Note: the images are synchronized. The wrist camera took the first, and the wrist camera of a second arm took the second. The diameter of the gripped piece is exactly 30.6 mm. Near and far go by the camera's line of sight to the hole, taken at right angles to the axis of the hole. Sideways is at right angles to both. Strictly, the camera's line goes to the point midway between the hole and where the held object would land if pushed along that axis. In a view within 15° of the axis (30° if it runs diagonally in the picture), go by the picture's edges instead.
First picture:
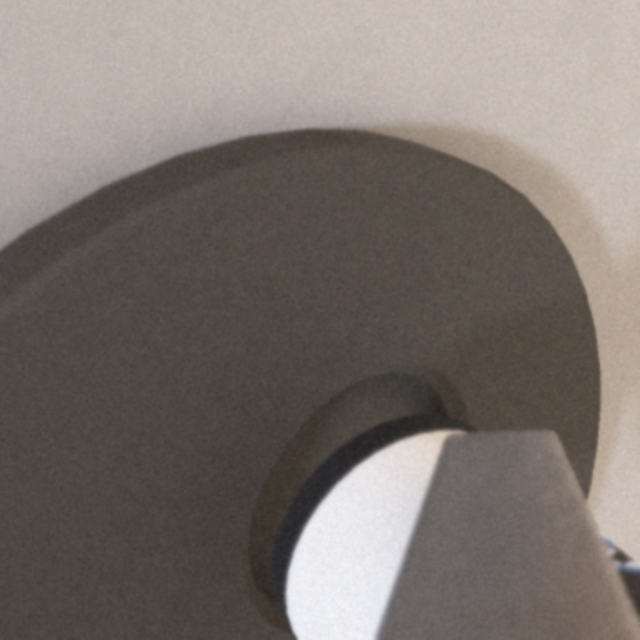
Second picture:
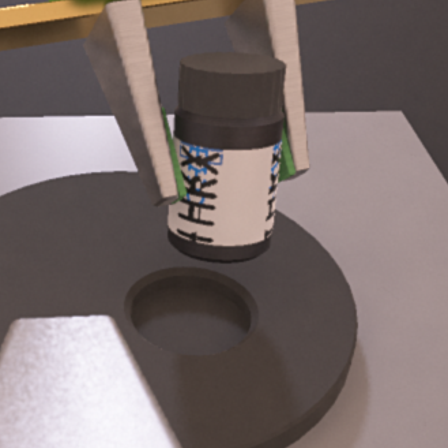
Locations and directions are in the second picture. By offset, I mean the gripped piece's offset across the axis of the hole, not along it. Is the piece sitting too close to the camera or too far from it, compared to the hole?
Too far
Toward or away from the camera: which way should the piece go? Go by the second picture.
Toward the camera
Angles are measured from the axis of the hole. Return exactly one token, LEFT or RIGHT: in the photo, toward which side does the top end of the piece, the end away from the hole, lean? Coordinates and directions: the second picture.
LEFT
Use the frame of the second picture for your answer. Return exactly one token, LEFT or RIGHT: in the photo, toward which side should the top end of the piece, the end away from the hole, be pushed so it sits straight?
RIGHT
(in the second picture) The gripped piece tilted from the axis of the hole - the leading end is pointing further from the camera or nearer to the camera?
Nearer
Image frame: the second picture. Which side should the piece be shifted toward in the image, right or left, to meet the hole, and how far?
Left, 6.1 mm
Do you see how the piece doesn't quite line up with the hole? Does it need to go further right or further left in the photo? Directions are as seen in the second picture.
It needs to go further left.
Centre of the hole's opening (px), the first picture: (367, 500)
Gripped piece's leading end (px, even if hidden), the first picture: (386, 523)
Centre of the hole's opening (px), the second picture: (190, 308)
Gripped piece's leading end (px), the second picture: (218, 245)
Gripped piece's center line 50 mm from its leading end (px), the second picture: (231, 79)
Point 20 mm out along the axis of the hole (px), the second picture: (196, 255)
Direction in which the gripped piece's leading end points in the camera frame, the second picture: [0.00, 0.91, 0.40]
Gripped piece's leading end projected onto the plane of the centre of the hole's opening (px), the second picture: (213, 283)
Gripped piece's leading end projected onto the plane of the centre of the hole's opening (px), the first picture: (307, 468)
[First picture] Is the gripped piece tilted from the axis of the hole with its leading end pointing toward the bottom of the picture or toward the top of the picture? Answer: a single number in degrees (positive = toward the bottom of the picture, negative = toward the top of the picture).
-8.4
